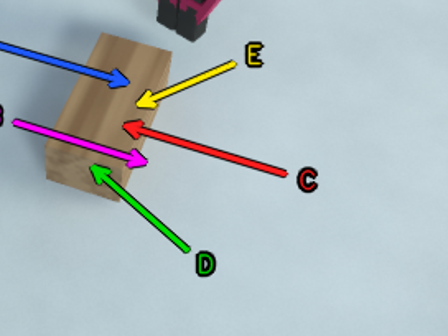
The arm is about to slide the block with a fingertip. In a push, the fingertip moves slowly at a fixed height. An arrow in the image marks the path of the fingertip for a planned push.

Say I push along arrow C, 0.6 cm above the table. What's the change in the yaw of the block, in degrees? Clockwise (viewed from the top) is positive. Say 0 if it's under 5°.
0
